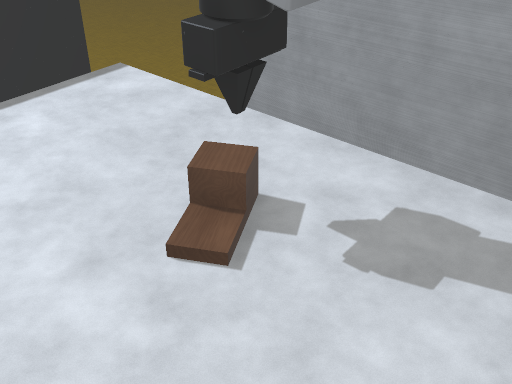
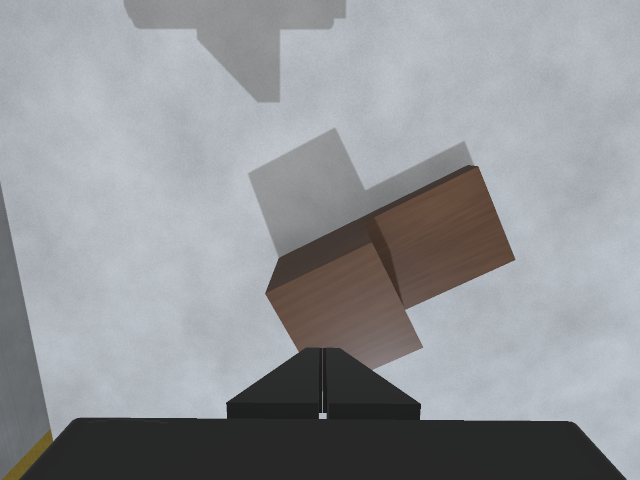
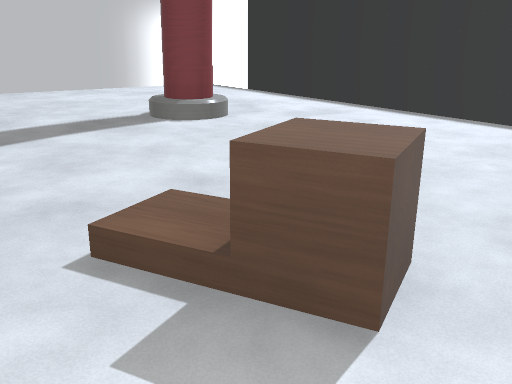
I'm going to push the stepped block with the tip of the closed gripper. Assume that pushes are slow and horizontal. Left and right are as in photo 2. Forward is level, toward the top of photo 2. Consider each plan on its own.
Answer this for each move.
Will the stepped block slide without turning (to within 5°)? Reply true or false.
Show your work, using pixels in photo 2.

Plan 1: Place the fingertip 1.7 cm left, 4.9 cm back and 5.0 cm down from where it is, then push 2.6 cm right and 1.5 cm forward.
Center of mass: (366, 282)
Path: (286, 390) to (340, 362)
Looking along the push, its line passes 2.0 cm right of the center of mass.
Pushing on the right turns it counterclockwise.
Answer: false

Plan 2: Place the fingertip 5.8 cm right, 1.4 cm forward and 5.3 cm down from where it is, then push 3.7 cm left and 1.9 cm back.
Center of mass: (366, 282)
Path: (452, 261) to (368, 300)
The line of the push goes through the center of mass.
That leaves almost no lever to turn it.
Answer: true
